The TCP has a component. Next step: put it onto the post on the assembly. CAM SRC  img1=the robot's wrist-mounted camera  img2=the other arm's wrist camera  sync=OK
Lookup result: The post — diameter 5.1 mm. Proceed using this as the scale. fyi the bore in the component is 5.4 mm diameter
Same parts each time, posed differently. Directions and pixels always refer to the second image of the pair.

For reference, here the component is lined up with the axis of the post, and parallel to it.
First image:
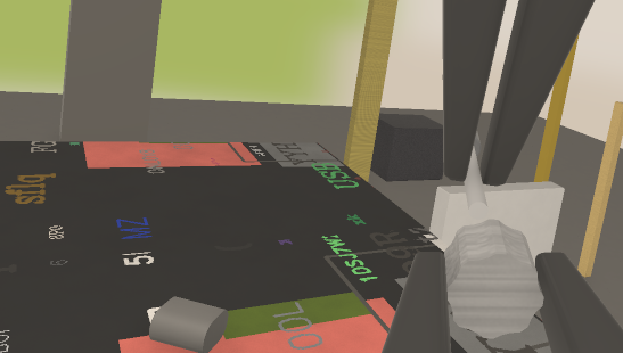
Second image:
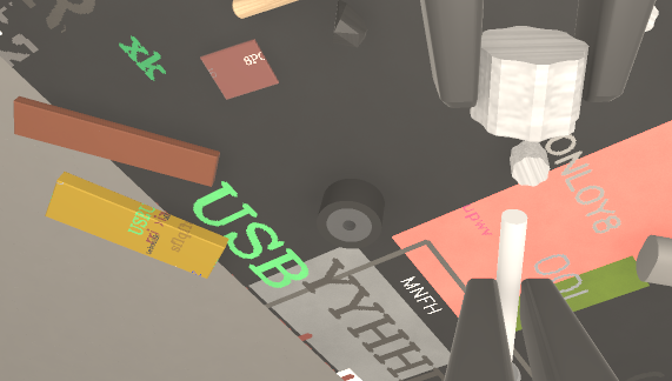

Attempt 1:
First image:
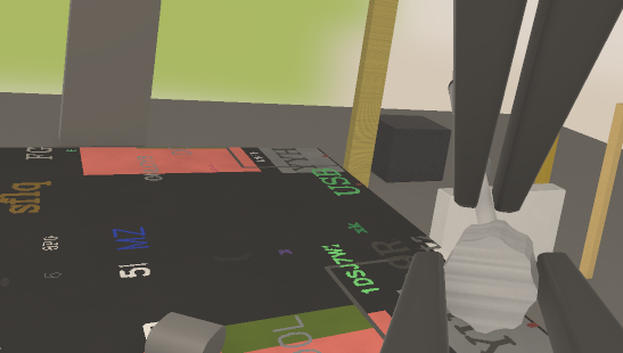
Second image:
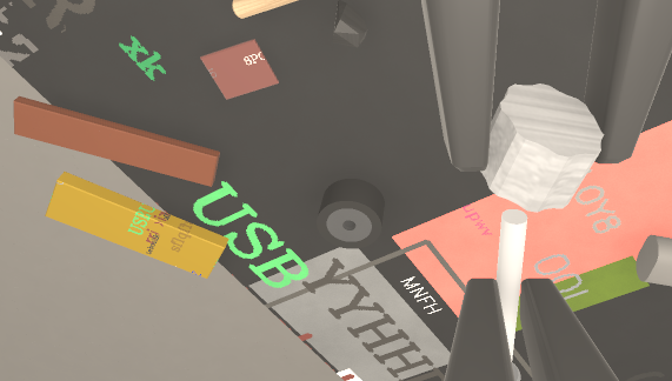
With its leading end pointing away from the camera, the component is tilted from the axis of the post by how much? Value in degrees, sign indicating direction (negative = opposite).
10
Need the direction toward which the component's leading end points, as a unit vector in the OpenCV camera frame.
[-0.28, 0.76, 0.59]
